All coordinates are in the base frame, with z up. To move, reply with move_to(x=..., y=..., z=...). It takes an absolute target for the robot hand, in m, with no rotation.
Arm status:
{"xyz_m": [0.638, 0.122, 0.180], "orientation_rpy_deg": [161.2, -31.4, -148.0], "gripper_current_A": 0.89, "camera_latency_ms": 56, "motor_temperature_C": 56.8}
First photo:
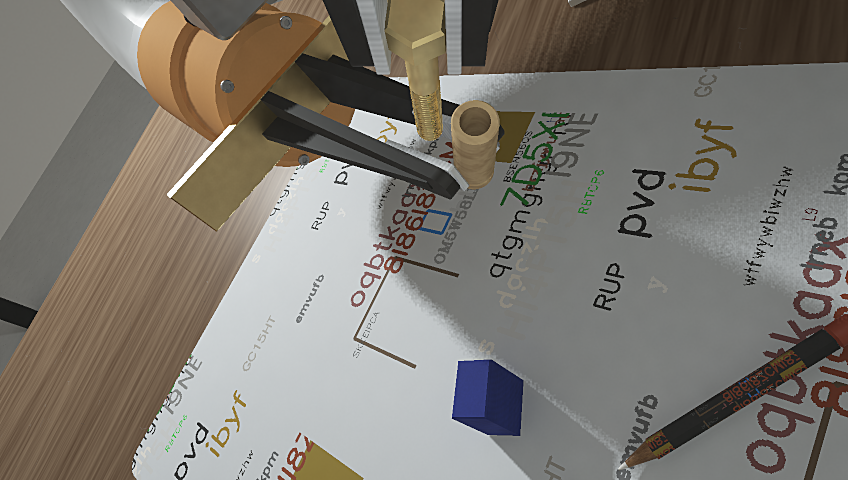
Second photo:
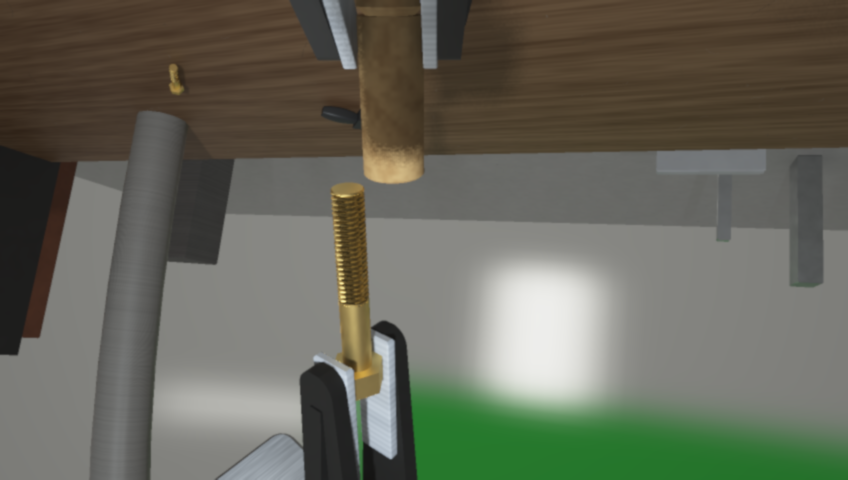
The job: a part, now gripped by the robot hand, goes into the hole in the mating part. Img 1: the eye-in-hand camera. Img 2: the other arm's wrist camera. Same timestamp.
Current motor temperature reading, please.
56.8 C

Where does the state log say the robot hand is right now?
[0.638, 0.122, 0.180]

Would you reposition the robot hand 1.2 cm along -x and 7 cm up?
move_to(x=0.626, y=0.122, z=0.250)
